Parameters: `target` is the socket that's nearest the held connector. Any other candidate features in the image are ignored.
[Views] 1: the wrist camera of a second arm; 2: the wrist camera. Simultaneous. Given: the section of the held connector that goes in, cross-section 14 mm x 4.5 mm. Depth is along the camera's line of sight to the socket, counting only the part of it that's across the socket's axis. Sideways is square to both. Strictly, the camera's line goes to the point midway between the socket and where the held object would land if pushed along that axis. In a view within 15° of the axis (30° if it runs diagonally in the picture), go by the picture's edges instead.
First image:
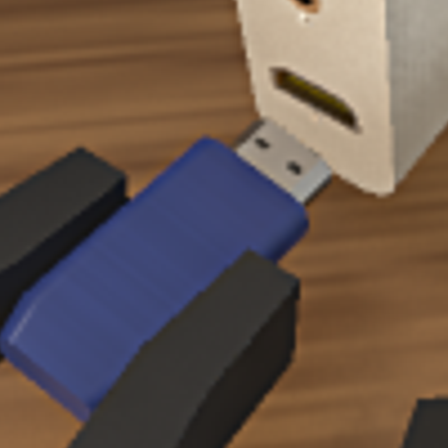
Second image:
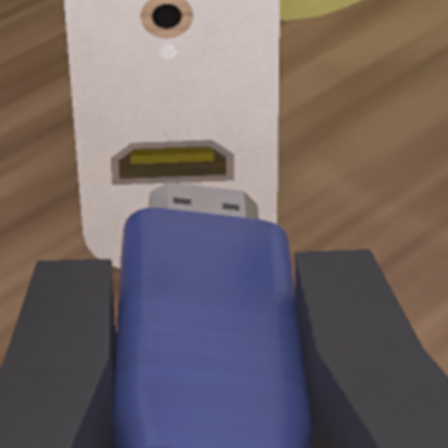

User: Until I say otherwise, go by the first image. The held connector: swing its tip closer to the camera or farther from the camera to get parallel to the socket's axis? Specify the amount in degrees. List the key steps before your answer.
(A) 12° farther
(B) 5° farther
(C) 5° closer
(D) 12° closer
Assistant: If it were straight, the held connector would be seen about 66° from end-on
It's seen about 61° from end-on
Its back end leans 66 - 61 = 5° closer to the camera, so its tip points farther from the camera
=> C
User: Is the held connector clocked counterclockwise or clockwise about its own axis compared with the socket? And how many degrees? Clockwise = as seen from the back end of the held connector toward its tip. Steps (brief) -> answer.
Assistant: Across its tip, its midline runs from (259, 119) to (333, 173)
Matched to the socket, that would run from (258, 123) to (333, 169)
So it's rolled about 9° clockwise
=> Clockwise, 9°
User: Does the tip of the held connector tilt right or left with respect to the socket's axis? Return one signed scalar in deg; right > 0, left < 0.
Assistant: 4
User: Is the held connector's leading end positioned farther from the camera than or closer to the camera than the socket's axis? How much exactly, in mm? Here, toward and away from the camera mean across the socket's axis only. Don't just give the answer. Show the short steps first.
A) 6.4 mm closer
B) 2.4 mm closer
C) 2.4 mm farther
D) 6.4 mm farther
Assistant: The first image: tip at (295, 146), socket at (314, 96)
The second image: tip at (203, 199), socket at (172, 162)
Let g be the gap along the axis, d the offset away from the first image's camera, and s the offset to the right in the first image
s ≈ 2.9 mm
In the first image it looks 7.2 mm out along the axis: 0.9 g + 0.44 d = 7.2
In the second image it looks 3.7 mm across the axis (right is positive): -0.46 d + 0.89 s = 3.7
Solving: g = 9.2 mm, d = -2.4 mm
=> B
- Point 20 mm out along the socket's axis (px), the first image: (230, 189)
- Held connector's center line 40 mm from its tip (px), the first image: (96, 334)
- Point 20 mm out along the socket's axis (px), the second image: (177, 263)
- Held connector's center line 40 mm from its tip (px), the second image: (210, 417)
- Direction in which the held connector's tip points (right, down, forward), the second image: [0.05, -0.42, 0.91]
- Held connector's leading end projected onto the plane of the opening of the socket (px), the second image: (199, 155)
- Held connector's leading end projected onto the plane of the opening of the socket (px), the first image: (334, 103)
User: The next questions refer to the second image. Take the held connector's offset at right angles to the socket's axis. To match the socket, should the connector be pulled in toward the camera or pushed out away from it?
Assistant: Pushed out
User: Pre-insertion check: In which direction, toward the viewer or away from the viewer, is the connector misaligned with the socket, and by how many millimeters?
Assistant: Toward the viewer, 0.9 mm
